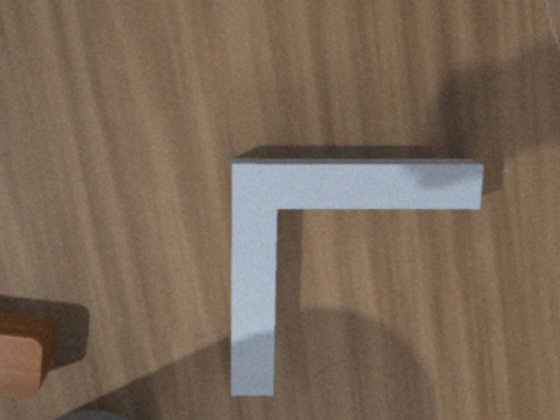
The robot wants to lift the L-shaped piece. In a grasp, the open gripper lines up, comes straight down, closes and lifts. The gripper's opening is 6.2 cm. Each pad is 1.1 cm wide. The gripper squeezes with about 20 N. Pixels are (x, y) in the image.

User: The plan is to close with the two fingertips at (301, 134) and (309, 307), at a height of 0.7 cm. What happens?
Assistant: It's held firmly, and lifts cleanly.
